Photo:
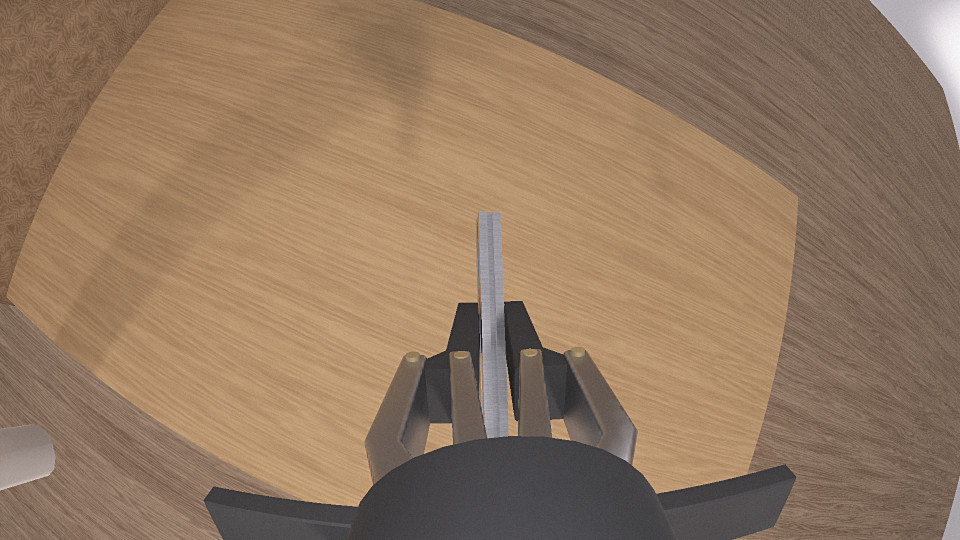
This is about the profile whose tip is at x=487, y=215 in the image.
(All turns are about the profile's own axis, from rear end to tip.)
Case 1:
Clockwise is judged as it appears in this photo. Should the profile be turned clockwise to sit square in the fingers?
No
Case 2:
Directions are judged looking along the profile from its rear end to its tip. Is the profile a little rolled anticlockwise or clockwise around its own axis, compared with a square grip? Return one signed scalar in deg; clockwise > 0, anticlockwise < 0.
10
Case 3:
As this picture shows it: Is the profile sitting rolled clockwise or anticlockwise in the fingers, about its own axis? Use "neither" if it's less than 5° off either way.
Clockwise
